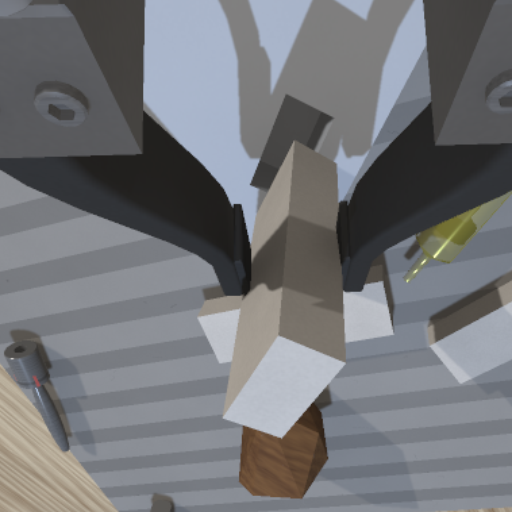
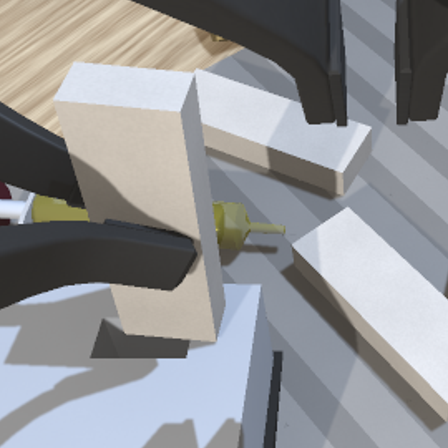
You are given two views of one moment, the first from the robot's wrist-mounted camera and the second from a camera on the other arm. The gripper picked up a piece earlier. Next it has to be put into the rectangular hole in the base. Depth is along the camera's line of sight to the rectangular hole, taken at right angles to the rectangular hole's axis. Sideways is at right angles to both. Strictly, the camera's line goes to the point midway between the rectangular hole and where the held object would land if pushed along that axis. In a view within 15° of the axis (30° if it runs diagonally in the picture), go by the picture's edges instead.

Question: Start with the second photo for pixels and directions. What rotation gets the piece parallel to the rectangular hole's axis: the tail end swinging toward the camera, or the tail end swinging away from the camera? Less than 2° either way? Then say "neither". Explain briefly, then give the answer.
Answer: Tip at (176, 318)
50 mm back along its center line: (144, 170)
If it were straight, that would be at (129, 164)
The difference has a component of 8.4 px toward the camera
At about 3.07 px/mm, that's 8.4 / 3.07 = 2.7 mm
Its tail end leans asin(2.7 / 50) = 3° that way, so its tip points away from the camera
Answer: Away

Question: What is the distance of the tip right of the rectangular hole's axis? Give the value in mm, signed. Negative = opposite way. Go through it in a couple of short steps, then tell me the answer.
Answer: Tip at (176, 318), rectangular hole at (143, 337)
Gap along the axis ≈ 1.8 mm
Pushed straight in, it lands at (177, 323)
Its miss has a component of 36.8 px right
Scale that way ≈ 4.14 px/mm
Offset = 36.8 / 4.14 = 8.9 mm
Answer: 8.9

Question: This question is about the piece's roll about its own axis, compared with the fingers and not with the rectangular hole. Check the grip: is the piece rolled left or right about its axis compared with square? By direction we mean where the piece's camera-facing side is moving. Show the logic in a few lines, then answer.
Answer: Across its tip, its midline runs from (131, 314) to (221, 322)
Square in the fingers, that would run from (130, 332) to (220, 305)
So it's rolled about 29° left
Answer: Left

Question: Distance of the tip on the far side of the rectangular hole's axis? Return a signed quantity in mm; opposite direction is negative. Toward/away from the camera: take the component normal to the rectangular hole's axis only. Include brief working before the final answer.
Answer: The second photo: tip at (176, 318), rectangular hole at (143, 337)
The first photo: tip at (294, 190), rectangular hole at (290, 152)
Let g be the gap along the axis, d the offset away from the second photo's camera, and s the offset to the right in the second photo
s ≈ 8.9 mm
In the second photo it looks 1.7 mm out along the axis: 0.65 g + 0.76 d - 0.03 s = 1.7
In the first photo it looks 0.8 mm across the axis (right is positive): 1.0 d - 0.03 s = 0.8
Solving: g = 1.8 mm, d = 1.1 mm
Answer: 1.1

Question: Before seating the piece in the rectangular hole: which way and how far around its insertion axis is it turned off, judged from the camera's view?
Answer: clockwise 3°

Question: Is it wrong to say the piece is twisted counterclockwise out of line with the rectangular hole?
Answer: Yes
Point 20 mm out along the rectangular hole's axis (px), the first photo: (291, 187)
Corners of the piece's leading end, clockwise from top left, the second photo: (137, 296), (225, 304), (216, 341), (124, 333)
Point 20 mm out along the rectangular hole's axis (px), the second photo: (124, 284)
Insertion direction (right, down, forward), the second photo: [0.00, 0.68, 0.73]
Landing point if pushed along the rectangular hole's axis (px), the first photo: (294, 187)

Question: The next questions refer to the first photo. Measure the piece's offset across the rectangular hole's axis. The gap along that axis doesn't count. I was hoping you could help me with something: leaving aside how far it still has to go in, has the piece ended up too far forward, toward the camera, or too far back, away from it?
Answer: back

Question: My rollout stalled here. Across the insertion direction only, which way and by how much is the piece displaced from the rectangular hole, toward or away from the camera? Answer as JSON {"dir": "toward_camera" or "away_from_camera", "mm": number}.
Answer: {"dir": "away_from_camera", "mm": 8.9}
